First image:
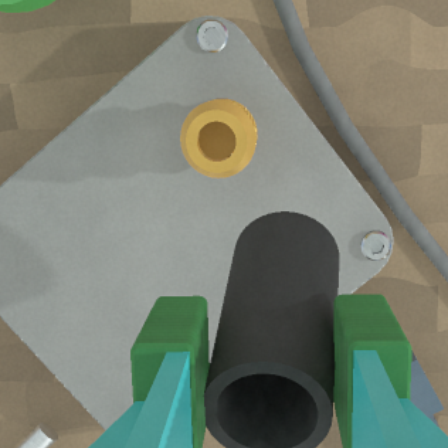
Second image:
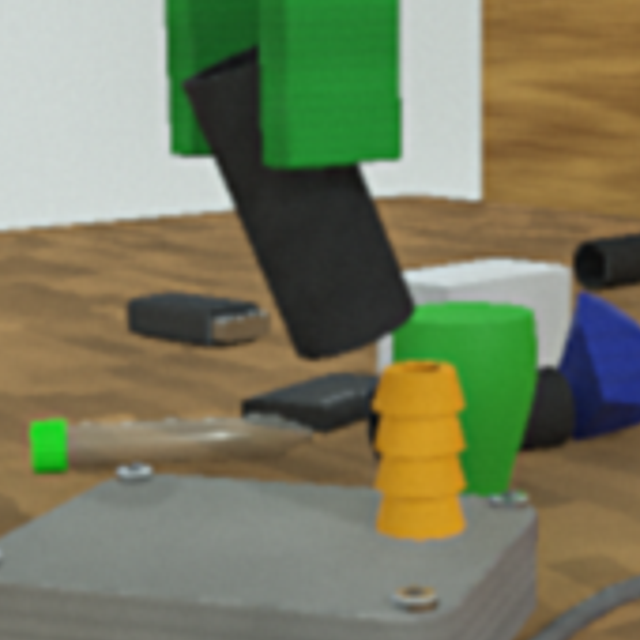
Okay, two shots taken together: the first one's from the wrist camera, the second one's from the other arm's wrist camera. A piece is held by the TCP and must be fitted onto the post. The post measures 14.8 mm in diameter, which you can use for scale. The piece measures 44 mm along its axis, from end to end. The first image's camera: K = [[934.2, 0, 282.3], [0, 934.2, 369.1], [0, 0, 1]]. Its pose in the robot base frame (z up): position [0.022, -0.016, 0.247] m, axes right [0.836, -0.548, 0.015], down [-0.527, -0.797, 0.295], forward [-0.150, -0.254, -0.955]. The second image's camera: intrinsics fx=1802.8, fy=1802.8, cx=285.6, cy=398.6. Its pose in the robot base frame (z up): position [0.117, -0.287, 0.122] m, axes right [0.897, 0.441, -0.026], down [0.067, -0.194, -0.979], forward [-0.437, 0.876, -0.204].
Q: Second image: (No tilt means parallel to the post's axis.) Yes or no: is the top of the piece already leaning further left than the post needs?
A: yes
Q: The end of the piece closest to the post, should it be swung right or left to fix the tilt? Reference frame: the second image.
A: It should be swung left.
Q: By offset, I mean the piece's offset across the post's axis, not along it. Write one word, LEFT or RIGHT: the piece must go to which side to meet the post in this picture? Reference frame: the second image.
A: RIGHT
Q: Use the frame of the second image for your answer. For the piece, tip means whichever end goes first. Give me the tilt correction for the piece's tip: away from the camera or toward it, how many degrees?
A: Toward the camera, 8°
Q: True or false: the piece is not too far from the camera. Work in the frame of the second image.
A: True
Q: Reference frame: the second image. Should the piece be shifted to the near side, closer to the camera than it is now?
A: No
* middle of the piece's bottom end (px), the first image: [286, 257]
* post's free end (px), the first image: [216, 141]
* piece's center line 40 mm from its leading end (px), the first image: [269, 397]
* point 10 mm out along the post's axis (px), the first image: [213, 145]
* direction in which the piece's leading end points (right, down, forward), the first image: [0.07, -0.62, 0.78]
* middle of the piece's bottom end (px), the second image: [356, 331]
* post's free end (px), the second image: [418, 368]
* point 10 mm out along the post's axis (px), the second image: [417, 307]
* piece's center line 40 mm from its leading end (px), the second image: [254, 83]
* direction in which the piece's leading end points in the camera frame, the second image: [0.38, 0.88, 0.30]
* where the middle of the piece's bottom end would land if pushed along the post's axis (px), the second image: [357, 396]
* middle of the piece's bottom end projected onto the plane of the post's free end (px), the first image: [285, 248]
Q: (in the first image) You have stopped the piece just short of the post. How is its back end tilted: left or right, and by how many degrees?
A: Left, 5°
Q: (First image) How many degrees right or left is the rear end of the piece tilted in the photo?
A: 5° left.
